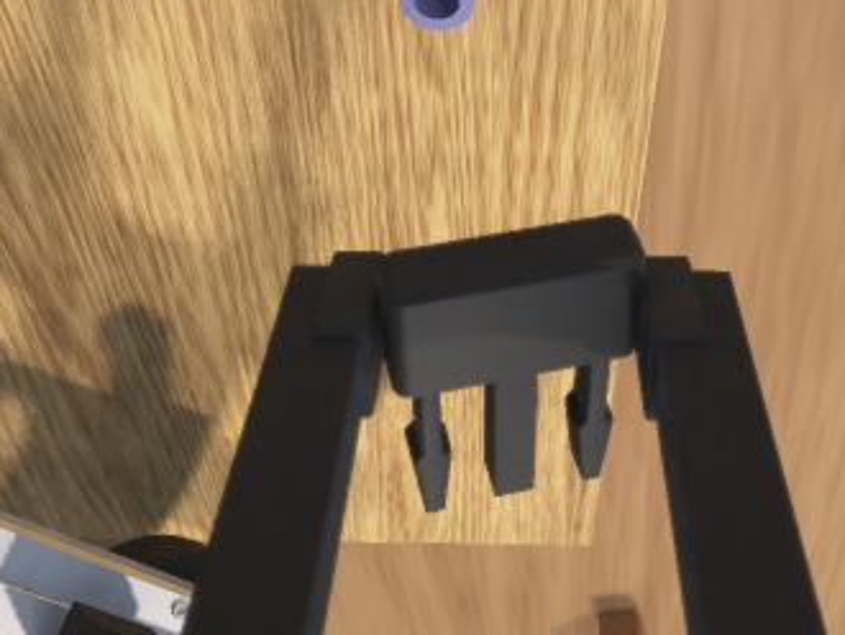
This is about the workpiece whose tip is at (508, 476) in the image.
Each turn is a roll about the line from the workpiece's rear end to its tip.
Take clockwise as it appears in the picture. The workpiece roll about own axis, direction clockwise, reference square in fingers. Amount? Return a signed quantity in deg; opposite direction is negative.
-15.1
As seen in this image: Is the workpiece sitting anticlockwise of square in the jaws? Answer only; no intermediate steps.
yes
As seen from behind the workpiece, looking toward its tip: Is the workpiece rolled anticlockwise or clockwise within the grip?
anticlockwise
